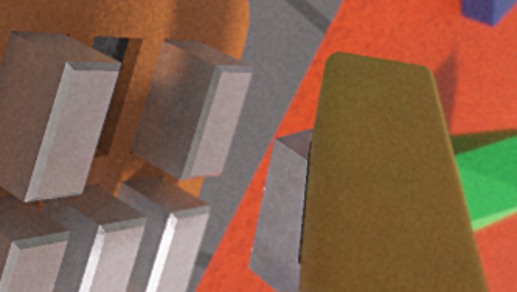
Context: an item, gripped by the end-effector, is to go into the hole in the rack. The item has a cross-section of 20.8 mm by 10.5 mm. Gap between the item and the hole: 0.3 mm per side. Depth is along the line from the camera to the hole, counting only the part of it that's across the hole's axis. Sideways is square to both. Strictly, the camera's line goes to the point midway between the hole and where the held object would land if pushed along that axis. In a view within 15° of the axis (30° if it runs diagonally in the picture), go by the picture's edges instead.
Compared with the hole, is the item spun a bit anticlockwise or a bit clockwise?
anticlockwise

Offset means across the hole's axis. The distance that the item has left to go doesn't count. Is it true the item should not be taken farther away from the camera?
Yes

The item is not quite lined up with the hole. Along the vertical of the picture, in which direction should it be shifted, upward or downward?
Downward

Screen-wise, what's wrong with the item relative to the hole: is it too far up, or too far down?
It's too far up on the screen.

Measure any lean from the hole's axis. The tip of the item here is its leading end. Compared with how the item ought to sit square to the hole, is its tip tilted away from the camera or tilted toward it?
Away from the camera

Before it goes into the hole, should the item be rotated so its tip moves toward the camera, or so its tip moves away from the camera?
It should be rotated so its tip moves toward the camera.

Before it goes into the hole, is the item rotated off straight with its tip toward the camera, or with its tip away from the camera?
It's rotated with its tip away from the camera.

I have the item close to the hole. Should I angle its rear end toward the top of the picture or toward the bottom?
Top

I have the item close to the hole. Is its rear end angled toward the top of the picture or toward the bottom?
Bottom
